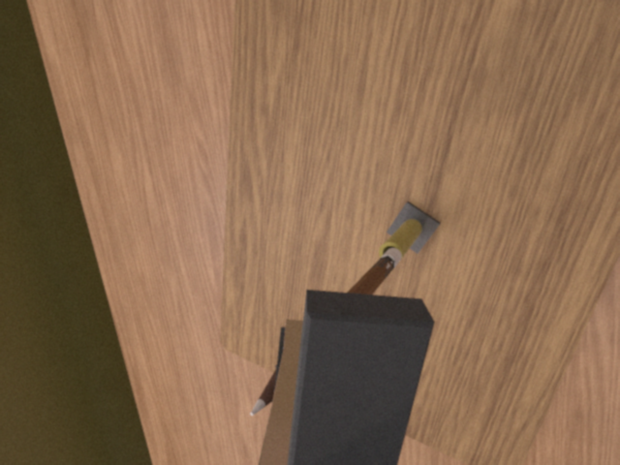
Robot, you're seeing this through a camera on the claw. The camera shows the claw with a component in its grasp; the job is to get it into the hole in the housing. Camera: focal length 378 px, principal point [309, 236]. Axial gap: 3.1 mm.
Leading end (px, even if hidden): [394, 255]
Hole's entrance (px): [390, 253]
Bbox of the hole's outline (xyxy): [382, 245, 398, 261]
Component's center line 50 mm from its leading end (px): [363, 289]
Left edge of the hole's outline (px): [382, 252]
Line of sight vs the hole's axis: 24°
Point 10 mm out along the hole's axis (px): [385, 259]
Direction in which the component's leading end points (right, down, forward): [0.47, -0.28, 0.84]
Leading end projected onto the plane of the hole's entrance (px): [395, 253]

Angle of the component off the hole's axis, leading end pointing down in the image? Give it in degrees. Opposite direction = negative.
0

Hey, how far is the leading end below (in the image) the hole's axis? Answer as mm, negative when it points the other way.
-1

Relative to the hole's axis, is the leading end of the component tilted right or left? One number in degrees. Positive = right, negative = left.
1
